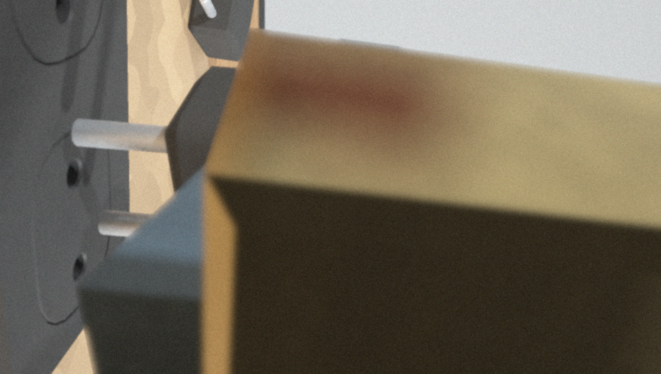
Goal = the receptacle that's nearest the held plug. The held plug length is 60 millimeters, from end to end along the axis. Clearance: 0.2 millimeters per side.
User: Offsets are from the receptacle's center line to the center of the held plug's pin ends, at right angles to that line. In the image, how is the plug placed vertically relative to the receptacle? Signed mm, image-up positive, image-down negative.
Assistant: +7.6 mm

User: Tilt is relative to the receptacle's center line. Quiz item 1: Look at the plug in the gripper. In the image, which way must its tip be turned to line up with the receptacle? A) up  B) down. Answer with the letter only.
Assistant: A

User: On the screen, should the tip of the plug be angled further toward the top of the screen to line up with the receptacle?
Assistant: Yes

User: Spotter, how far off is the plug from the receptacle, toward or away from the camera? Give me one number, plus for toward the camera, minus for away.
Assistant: +5.4 mm

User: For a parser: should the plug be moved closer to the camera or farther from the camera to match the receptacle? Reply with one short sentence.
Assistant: It should be moved farther from the camera.

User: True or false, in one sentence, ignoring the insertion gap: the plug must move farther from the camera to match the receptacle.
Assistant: True, it must move farther from the camera.

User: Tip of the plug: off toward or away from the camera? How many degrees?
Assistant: Away, 4°

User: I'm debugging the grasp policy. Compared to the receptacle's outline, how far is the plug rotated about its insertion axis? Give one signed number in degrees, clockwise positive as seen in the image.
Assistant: -13°

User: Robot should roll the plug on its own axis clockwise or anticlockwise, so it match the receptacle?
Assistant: clockwise

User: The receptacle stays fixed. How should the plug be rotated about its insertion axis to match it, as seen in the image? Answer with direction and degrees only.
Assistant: clockwise 13 degrees
